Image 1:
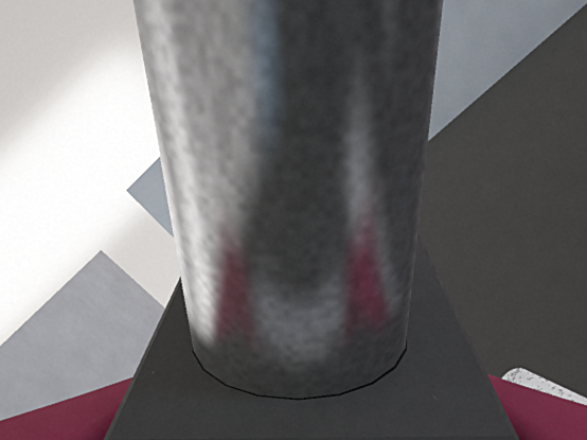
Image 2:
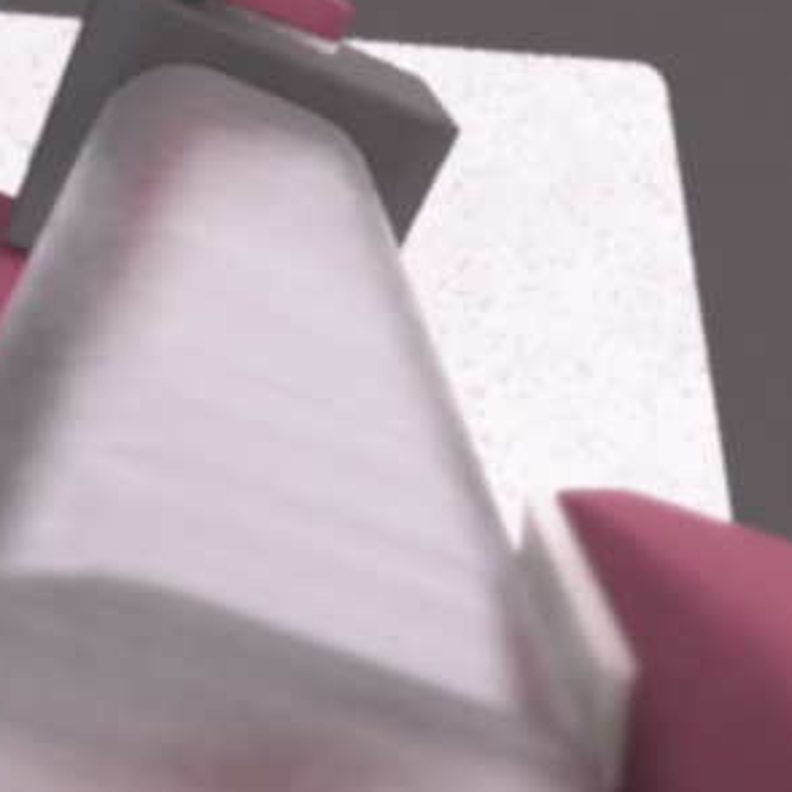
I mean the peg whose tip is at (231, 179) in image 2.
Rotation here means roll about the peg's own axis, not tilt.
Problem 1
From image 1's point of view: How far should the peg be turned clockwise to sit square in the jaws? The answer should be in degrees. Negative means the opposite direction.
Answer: -23

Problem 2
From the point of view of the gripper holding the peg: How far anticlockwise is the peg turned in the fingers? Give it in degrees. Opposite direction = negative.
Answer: -23

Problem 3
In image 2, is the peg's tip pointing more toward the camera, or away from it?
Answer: away

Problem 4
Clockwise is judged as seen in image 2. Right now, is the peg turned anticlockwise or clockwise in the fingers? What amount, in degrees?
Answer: 23 degrees clockwise
